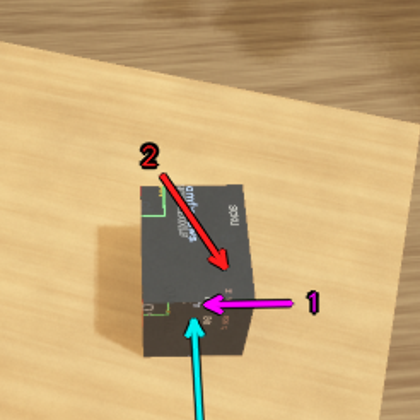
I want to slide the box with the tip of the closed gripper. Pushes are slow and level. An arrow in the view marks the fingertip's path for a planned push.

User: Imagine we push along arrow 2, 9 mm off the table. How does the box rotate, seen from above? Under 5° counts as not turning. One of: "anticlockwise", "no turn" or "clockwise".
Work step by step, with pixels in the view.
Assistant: The push goes from (162, 176) to (224, 266).
In the view, it goes mostly down.
The center of mass is at (192, 272). Projected to the push's height, it's at (190, 288).
The push's line passes right of the center of mass.
Pushing down, right of the center of mass, turns it clockwise.
Answer: clockwise
